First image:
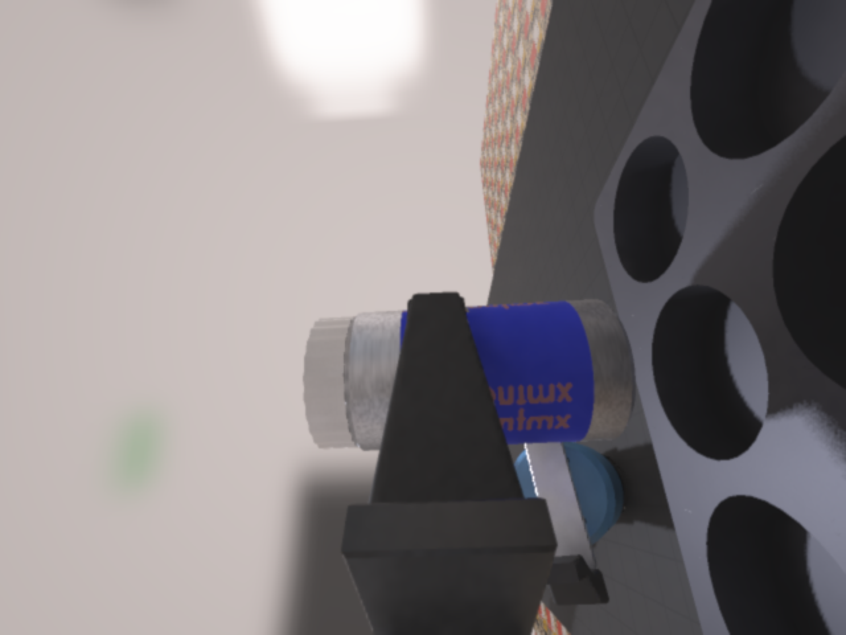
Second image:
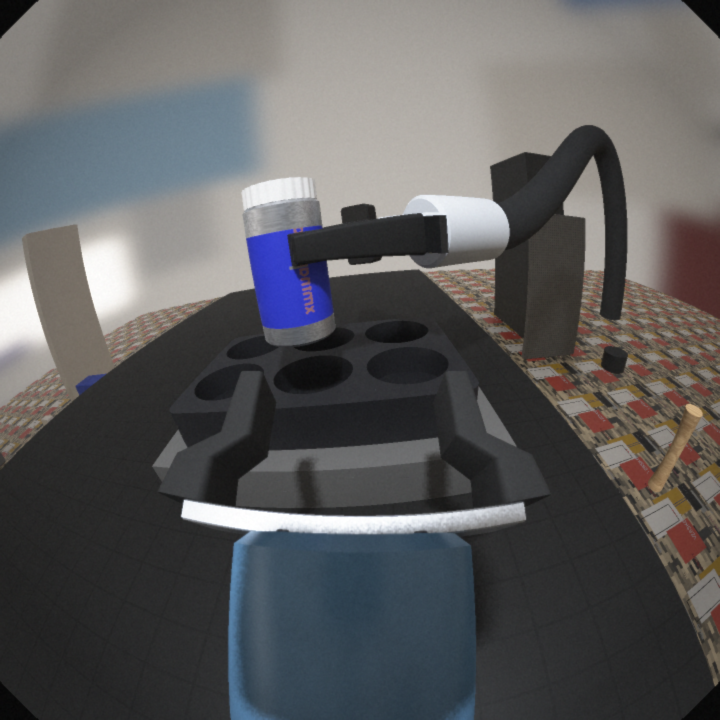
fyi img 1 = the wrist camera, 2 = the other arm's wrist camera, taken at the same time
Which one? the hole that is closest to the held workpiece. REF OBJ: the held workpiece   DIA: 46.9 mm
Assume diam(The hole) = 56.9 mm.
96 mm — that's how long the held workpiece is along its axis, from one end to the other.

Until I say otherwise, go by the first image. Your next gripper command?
It's lined up and straight, so push it straight in.
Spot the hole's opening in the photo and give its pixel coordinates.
(697, 370)
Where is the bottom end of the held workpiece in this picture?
(604, 367)
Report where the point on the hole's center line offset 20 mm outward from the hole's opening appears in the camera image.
(636, 372)
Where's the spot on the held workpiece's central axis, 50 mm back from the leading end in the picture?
(457, 375)
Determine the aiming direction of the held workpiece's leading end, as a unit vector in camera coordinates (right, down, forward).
[1.00, -0.06, -0.03]
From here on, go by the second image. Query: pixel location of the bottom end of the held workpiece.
(300, 334)
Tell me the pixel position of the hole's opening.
(312, 372)
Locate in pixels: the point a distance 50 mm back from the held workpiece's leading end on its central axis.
(288, 259)
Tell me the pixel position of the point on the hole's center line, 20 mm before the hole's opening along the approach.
(307, 346)
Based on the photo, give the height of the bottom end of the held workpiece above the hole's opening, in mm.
29.5 mm
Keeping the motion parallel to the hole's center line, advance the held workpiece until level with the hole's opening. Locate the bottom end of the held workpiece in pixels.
(308, 373)
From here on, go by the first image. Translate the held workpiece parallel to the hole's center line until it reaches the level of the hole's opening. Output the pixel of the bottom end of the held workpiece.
(692, 363)
